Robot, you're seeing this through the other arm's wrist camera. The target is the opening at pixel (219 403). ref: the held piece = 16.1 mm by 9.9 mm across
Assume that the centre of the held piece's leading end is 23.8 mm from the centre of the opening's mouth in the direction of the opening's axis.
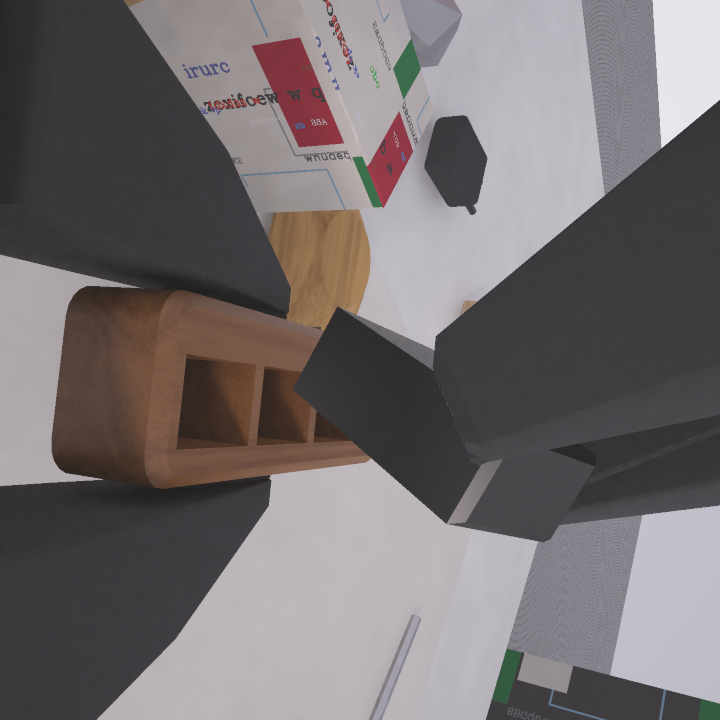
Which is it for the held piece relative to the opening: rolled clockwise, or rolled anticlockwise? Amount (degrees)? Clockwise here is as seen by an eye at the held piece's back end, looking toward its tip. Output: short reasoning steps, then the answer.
Across its tip, its midline runs from (343, 395) to (378, 332)
Matched to the opening, that would run from (345, 395) to (376, 331)
So it's rolled about 4° clockwise
So: Clockwise, 4 deg
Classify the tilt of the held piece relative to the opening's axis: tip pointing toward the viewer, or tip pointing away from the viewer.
Away
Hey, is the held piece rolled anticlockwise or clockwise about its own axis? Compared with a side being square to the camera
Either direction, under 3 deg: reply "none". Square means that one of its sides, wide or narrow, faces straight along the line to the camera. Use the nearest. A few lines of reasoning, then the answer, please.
Across its tip, its midline runs from (343, 395) to (378, 332)
Square to the camera, that would run from (339, 393) to (382, 335)
So it's rolled about 11° anticlockwise
So: Anticlockwise
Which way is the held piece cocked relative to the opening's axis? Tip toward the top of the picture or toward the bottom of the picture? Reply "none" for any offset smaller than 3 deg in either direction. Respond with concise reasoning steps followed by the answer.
Tip at (361, 364)
20 mm back along its center line: (484, 455)
If it were straight, that would be at (542, 378)
The difference has a component of 80.8 px toward the bottom of the picture
At about 10.21 px/mm, that's 80.8 / 10.21 = 7.9 mm
Its back end leans asin(7.9 / 20) = 23° that way, so its tip points toward the top of the picture
So: Up
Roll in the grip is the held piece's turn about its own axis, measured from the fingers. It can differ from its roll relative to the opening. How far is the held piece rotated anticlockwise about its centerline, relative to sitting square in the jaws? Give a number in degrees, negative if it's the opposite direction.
21
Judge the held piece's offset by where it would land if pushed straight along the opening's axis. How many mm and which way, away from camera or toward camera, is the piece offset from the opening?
10.3 mm toward the camera.
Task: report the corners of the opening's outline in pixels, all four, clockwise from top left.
(186, 353), (256, 364), (247, 446), (176, 449)
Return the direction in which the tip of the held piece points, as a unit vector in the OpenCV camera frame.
[-0.57, -0.42, 0.70]
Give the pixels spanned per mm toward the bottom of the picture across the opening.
7.4
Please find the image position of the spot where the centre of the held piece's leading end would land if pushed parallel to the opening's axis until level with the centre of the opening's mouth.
(181, 349)
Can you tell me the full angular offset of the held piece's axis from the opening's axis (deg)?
35 deg
